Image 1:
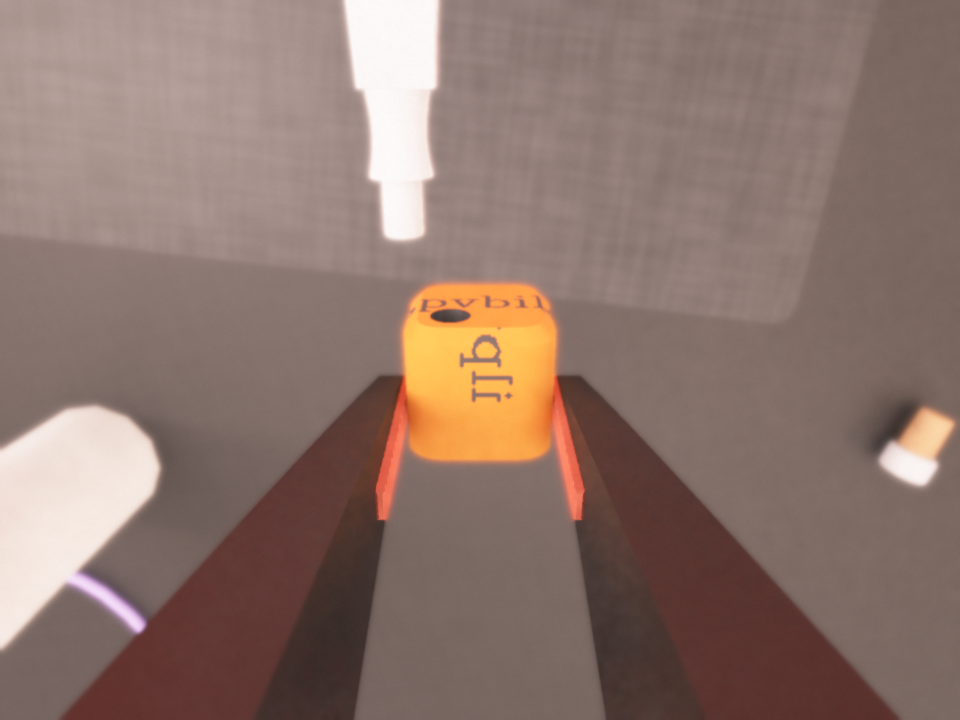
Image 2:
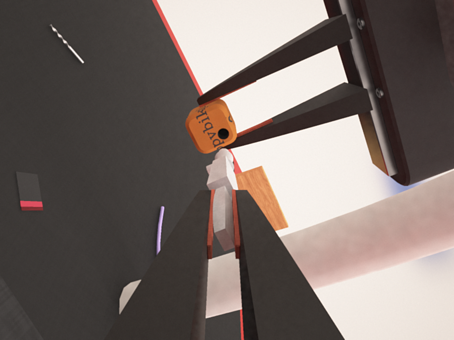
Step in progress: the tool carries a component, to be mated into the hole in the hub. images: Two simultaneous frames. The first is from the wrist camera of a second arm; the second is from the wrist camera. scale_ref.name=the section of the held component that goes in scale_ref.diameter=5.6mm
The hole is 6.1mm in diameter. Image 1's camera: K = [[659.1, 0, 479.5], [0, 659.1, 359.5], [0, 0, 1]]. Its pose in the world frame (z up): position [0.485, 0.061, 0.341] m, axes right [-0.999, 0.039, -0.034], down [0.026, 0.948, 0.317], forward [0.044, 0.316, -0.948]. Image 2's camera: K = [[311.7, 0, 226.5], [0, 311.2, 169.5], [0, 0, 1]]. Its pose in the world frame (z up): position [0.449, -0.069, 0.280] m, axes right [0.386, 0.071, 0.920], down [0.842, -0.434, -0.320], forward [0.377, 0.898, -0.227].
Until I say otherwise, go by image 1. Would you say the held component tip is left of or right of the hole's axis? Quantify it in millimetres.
Left, 6.2 mm
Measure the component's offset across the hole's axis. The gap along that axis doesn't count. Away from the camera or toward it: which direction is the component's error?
Away from the camera.
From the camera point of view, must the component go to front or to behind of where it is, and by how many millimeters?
To front, 3.3 mm
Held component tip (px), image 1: (404, 234)
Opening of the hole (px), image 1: (450, 315)
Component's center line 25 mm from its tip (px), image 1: (395, 40)
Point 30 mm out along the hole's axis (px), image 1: (446, 95)
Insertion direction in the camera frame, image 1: [0.00, 0.91, 0.42]
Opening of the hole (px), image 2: (223, 133)
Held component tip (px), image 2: (223, 153)
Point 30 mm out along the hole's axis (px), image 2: (223, 151)
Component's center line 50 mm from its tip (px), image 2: (224, 198)
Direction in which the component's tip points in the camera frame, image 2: [-0.01, -0.36, 0.93]
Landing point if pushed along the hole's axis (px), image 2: (223, 146)
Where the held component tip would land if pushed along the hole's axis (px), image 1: (408, 309)
